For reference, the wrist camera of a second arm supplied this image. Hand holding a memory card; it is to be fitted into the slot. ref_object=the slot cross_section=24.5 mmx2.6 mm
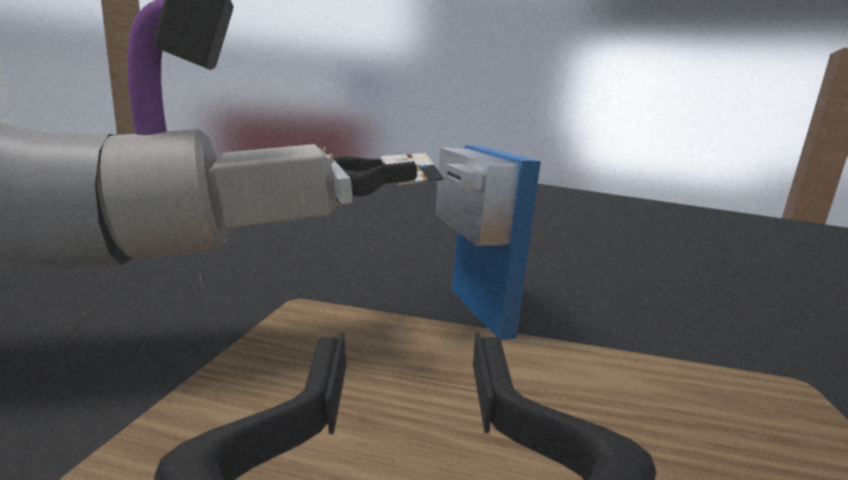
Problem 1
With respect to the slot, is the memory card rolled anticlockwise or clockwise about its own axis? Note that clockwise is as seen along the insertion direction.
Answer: clockwise
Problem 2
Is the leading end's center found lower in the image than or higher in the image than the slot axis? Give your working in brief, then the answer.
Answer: Leading end at (434, 166), slot at (453, 176)
Gap along the axis ≈ 11.1 mm
Pushed straight in, it lands at (451, 167)
Its miss has a component of 8.9 px toward the top of the picture
Scale that way ≈ 1.62 px/mm
Offset = 8.9 / 1.62 = 5.5 mm
Answer: higher
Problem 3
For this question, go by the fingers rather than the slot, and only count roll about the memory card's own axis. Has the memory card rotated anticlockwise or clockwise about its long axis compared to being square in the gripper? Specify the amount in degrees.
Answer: 32° clockwise
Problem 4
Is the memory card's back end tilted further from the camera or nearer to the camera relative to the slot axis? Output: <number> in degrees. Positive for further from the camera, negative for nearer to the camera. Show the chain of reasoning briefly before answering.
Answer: Leading end at (434, 166)
10 mm back along its center line: (420, 167)
If it were straight, that would be at (418, 166)
The difference has a component of 1.3 px nearer to the camera
At about 0.48 px/mm, that's 1.3 / 0.48 = 2.7 mm
Its back end leans asin(2.7 / 10) = 16° that way, so its leading end points further from the camera
Answer: -16
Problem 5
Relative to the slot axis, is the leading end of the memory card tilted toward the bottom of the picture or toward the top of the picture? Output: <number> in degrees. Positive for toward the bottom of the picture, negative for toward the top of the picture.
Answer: -5
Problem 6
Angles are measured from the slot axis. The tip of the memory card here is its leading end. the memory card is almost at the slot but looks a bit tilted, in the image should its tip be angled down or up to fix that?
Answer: its tip should be angled down.
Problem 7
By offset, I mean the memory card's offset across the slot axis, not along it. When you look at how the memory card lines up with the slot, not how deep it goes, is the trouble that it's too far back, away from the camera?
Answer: Yes
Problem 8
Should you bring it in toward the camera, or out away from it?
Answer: In toward the camera
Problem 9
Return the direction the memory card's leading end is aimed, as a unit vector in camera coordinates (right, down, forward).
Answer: [0.83, -0.15, 0.53]
